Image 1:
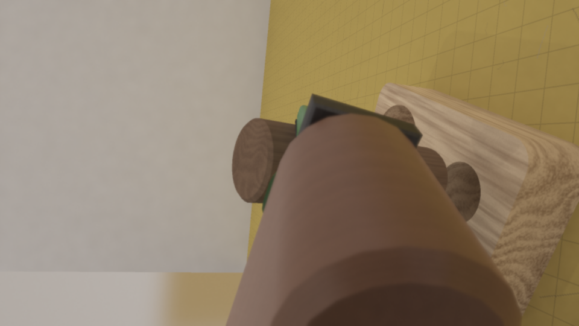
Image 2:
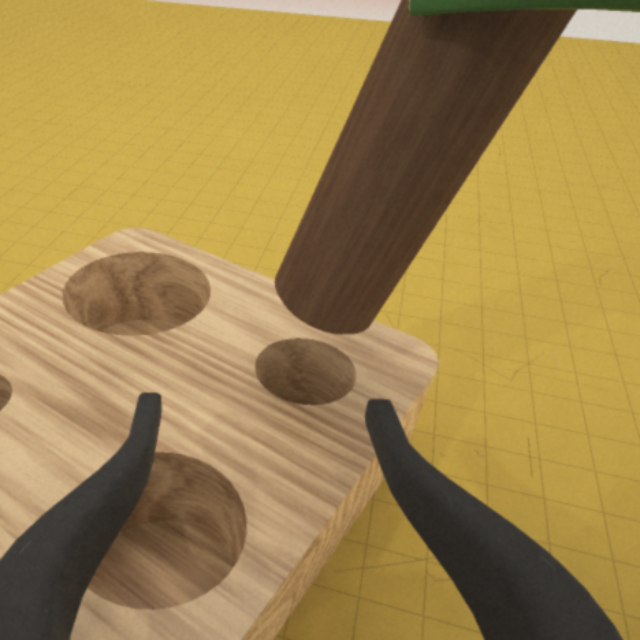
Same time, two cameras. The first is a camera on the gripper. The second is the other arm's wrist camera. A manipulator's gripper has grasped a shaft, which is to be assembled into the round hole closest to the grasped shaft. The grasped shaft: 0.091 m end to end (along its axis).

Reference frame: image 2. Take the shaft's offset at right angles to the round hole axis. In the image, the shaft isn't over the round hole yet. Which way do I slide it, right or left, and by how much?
Left, 1.4 mm

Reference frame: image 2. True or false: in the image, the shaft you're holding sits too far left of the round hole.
False

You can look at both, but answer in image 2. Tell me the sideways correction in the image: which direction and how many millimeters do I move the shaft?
Left, 1.4 mm

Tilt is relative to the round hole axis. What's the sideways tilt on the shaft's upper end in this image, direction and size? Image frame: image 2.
Right, 16°

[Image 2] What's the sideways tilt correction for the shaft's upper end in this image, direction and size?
Left, 16°

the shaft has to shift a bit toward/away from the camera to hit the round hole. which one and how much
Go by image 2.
toward, 5.2 mm

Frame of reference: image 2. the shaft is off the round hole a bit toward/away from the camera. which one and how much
away, 5.2 mm
